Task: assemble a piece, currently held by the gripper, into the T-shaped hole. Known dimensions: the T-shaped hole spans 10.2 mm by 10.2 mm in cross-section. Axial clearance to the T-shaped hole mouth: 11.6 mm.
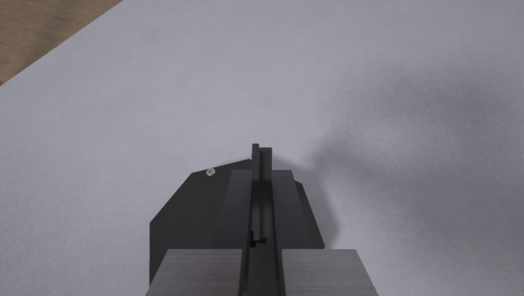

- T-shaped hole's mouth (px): [257, 239]
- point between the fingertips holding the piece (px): [261, 182]
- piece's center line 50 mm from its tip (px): [261, 162]
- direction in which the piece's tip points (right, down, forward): [0.00, 0.84, 0.55]
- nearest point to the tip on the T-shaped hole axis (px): [255, 232]
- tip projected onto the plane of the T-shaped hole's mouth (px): [263, 240]
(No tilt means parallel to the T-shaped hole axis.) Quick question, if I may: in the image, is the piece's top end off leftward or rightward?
It is off 10.1° rightward.
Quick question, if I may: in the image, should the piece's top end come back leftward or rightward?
It should come back 10.1° leftward.
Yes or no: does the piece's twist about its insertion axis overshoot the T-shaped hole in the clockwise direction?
No
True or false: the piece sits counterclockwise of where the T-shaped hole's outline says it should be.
True.
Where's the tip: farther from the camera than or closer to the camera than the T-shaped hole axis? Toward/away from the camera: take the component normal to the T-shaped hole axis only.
closer
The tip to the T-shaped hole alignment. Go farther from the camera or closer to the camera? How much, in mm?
farther, 2.0 mm
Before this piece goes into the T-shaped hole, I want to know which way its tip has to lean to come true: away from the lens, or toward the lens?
Away from the lens
